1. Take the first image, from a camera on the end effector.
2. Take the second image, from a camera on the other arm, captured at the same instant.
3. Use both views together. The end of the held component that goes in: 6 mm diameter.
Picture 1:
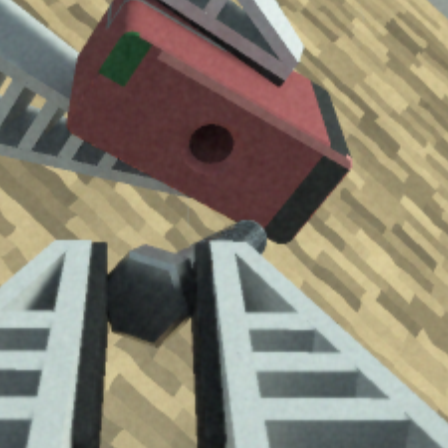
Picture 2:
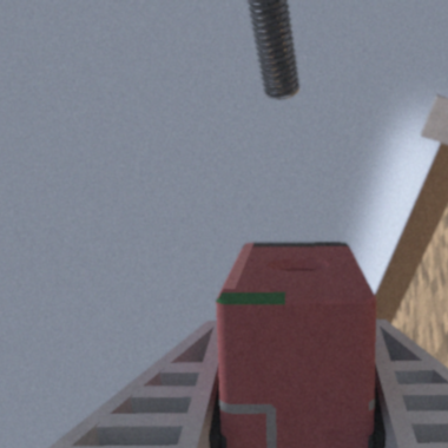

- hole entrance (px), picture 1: (211, 148)
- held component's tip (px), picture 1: (247, 239)
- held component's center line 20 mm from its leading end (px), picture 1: (202, 265)
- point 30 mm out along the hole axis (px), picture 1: (222, 251)
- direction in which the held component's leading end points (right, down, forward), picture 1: [0.35, -0.10, 0.93]
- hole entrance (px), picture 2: (298, 264)
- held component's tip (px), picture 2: (282, 91)
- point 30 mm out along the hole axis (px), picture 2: (297, 75)
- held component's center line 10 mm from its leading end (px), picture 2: (272, 29)
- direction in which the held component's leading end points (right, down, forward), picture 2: [0.13, 0.70, 0.70]
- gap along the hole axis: 28 mm
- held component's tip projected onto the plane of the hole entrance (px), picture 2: (284, 261)
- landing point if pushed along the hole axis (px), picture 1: (234, 145)
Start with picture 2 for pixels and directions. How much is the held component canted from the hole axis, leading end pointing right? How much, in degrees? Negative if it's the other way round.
+8
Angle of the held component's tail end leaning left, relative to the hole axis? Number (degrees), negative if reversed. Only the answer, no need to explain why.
+8
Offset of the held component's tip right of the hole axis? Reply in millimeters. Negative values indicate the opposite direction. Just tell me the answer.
-2
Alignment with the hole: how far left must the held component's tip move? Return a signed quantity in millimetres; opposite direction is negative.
-2
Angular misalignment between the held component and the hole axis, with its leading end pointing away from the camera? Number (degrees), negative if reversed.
+32
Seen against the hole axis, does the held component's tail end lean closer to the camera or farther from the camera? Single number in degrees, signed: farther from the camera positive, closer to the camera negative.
-32
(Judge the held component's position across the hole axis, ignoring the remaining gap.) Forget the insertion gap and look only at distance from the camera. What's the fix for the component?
Move it toward the camera.
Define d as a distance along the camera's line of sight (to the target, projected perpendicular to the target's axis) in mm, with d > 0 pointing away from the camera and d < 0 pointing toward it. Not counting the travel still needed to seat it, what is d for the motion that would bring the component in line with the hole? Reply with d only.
-3
